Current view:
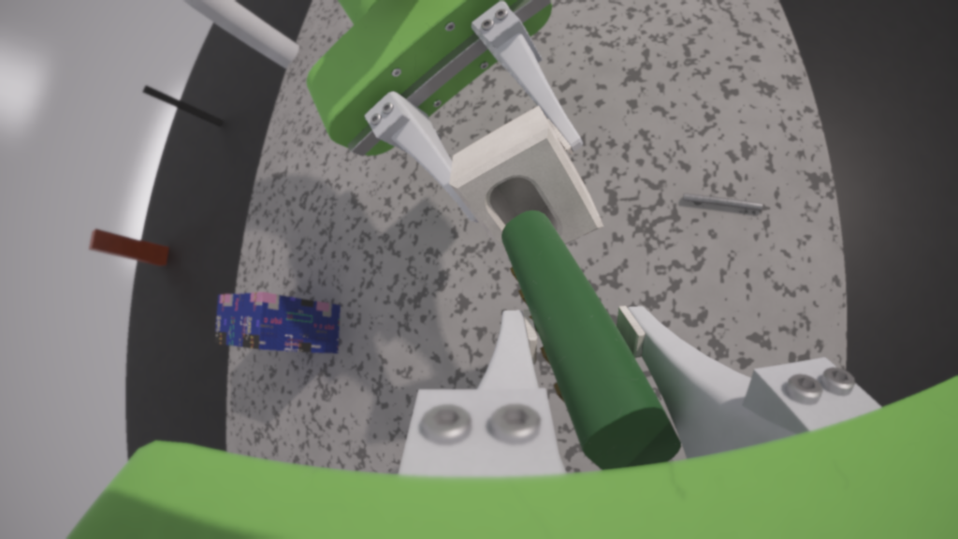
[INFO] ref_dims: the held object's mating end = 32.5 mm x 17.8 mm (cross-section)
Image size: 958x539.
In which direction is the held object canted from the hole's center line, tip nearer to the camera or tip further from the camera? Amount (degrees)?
further, 4°

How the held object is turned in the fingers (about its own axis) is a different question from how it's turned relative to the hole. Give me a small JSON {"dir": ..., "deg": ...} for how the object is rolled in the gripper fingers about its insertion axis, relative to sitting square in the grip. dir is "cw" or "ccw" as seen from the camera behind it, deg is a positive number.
{"dir": "ccw", "deg": 32}

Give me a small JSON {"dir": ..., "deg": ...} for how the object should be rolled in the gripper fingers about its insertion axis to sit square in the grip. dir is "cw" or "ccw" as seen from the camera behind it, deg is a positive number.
{"dir": "cw", "deg": 32}

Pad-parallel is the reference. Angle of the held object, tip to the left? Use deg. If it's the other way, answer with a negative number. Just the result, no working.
9

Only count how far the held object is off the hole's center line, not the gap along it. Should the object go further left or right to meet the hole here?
left

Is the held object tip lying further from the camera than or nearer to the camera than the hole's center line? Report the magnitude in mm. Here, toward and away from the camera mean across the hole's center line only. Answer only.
further, 2.3 mm

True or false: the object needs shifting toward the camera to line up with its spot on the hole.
True

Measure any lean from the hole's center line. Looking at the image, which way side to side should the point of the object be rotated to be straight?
Right

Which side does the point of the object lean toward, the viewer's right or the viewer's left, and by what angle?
The viewer's left, 10°
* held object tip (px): (538, 249)
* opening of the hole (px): (525, 216)
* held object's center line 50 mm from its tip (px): (588, 347)
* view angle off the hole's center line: 33°
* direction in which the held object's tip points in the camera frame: [-0.15, -0.54, 0.83]
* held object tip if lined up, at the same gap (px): (530, 246)
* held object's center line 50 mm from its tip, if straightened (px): (557, 363)
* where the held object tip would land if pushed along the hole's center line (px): (532, 220)
